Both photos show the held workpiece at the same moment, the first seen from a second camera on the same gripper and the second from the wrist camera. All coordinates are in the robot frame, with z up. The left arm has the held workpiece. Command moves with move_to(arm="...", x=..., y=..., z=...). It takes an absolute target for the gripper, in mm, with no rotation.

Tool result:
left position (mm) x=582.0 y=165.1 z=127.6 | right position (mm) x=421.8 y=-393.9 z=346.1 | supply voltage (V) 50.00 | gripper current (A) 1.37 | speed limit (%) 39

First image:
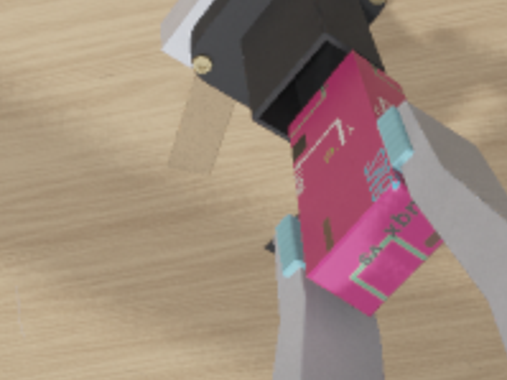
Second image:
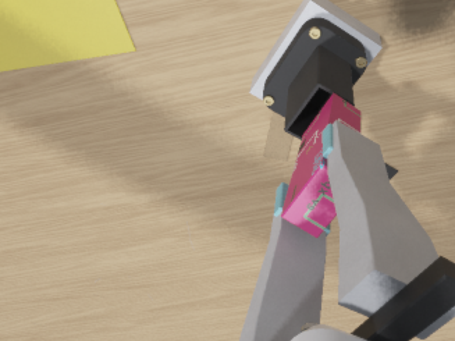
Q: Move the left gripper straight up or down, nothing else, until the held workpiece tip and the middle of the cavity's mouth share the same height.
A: move_to(arm="left", x=582.0, y=165.1, z=123.9)

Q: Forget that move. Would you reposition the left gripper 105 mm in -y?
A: move_to(arm="left", x=582.0, y=60.1, z=127.6)
